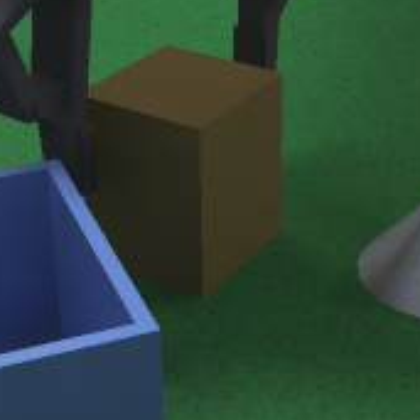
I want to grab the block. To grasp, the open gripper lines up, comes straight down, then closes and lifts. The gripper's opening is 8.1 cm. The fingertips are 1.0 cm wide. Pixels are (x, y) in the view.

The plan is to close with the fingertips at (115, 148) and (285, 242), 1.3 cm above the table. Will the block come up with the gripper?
Yes
